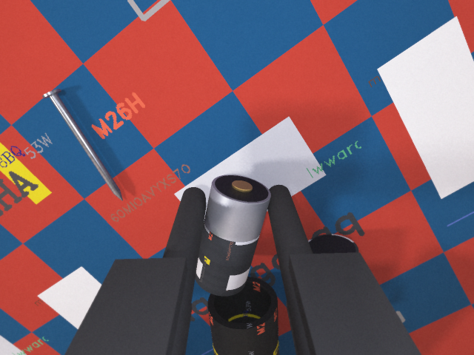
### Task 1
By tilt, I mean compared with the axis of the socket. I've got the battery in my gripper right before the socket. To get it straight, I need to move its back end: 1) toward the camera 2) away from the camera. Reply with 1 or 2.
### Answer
2
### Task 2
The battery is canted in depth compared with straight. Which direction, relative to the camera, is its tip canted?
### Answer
Away from the camera
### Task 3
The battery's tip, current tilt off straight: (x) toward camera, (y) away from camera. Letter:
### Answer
y
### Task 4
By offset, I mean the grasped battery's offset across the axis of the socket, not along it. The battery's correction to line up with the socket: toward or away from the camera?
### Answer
Toward
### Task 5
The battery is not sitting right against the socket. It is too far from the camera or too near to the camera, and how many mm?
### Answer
Too far from the camera, by 3.2 mm.
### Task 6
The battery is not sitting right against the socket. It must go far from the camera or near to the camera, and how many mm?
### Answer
Near to the camera, by 3.2 mm.
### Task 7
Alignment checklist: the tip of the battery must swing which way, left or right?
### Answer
right
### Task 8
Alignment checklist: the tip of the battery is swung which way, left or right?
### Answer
left
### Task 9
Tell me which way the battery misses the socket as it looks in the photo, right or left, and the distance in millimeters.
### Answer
Left, 10.0 millimeters
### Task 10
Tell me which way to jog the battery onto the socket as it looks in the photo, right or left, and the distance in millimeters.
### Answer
Right, 10.0 millimeters
